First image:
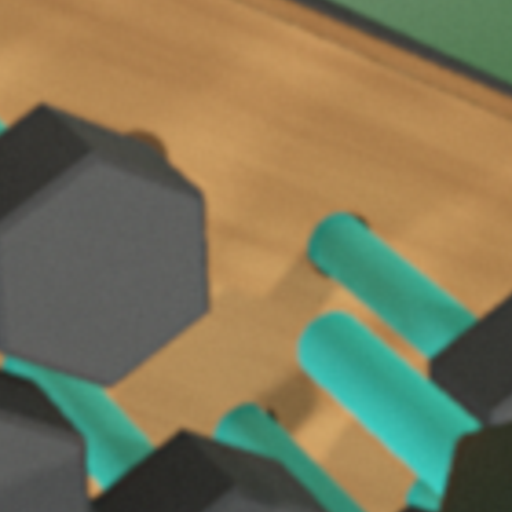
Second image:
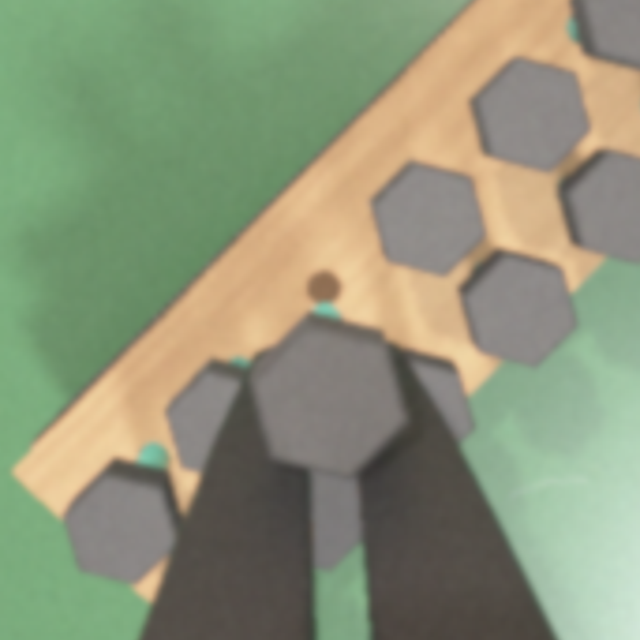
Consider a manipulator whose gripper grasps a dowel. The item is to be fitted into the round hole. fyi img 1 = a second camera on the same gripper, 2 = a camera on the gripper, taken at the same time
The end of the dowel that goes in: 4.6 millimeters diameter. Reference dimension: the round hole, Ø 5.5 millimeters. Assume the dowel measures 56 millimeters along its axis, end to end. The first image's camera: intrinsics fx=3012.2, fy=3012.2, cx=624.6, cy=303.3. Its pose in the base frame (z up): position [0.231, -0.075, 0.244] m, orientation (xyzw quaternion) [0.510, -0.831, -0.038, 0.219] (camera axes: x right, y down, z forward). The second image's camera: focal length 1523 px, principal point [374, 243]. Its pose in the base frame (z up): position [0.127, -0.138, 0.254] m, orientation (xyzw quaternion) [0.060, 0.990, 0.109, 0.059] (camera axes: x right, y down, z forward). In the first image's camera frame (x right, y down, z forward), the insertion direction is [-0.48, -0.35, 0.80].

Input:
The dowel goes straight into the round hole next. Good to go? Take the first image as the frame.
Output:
Yes. It's lined up and straight, so guide it straight in.
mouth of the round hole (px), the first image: [133, 165]
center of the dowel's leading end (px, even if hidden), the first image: [328, 342]
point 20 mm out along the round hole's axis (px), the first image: [238, 258]
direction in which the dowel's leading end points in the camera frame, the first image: [-0.48, -0.35, 0.80]
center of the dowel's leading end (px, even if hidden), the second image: [325, 320]
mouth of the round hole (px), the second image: [324, 288]
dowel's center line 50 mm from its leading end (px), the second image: [328, 390]
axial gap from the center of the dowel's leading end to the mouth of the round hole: 35.3 mm
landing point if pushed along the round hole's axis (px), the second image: [324, 289]
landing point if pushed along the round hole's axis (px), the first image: [131, 166]

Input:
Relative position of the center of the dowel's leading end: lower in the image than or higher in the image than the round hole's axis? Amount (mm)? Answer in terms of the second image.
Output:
lower, 0.2 mm

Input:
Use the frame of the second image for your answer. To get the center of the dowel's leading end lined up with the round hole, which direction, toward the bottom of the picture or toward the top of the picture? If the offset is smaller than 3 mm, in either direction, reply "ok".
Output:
ok
